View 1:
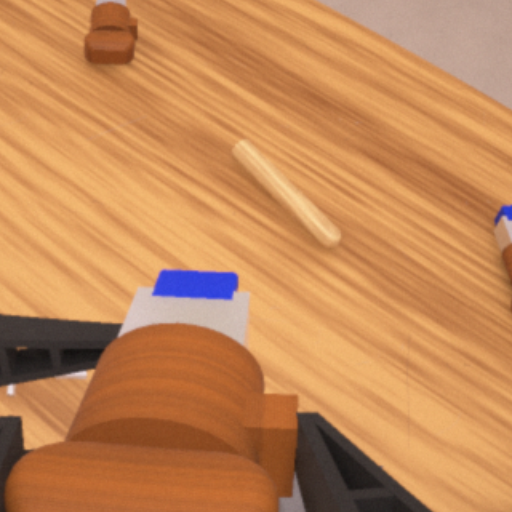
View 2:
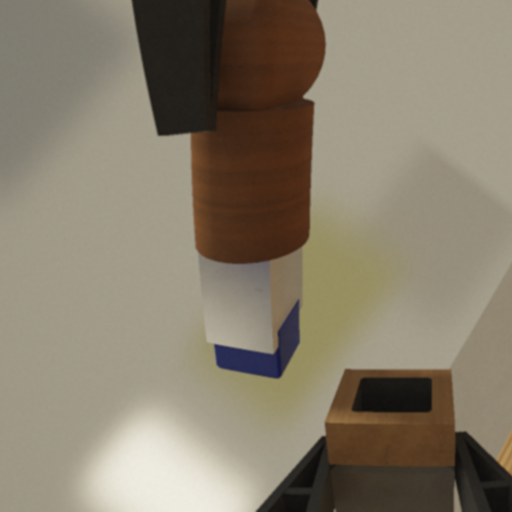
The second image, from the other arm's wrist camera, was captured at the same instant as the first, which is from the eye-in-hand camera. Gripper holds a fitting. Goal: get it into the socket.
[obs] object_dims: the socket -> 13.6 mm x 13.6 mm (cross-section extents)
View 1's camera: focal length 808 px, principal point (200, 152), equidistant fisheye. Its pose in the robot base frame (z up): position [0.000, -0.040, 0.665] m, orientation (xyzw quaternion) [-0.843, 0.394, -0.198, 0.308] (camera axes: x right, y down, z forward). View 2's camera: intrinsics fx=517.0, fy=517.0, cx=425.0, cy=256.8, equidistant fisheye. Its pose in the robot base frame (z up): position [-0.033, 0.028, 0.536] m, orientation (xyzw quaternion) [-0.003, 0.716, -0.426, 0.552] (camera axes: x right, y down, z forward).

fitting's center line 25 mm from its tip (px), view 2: (253, 235)
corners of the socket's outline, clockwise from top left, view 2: (361, 377), (432, 377), (431, 412), (350, 411)
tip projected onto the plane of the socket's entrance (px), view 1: (197, 296)
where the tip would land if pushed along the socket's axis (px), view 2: (261, 374)
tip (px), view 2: (259, 355)
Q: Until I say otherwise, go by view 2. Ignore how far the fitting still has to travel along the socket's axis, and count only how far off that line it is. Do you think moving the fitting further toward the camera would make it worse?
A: No
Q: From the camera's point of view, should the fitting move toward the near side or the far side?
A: Toward the near side.
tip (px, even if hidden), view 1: (199, 304)
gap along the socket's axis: 4.1 mm
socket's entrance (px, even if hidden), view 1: (168, 431)
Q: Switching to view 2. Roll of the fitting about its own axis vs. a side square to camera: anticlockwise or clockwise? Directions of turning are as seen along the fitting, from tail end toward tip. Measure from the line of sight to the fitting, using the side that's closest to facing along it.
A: clockwise
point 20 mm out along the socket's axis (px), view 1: (171, 488)
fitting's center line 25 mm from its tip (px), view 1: (179, 382)
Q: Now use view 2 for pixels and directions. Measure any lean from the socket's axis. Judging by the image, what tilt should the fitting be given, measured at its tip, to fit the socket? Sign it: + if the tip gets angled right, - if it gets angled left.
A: 4°
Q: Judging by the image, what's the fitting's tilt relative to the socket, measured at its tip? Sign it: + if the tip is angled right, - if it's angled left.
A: -4°
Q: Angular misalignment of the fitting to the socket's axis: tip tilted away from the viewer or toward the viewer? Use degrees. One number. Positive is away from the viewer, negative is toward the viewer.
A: +11
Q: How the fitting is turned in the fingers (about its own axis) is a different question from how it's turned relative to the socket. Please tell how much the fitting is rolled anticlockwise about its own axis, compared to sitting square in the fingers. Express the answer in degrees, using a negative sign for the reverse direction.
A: +1
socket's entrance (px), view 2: (393, 393)
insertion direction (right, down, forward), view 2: [0.01, 0.98, 0.22]
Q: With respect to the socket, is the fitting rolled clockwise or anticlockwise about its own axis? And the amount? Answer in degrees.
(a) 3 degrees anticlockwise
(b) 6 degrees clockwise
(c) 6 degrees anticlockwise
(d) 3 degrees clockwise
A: d
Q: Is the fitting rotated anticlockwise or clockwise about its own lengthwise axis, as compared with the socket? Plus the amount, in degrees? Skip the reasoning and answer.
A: 3 degrees clockwise
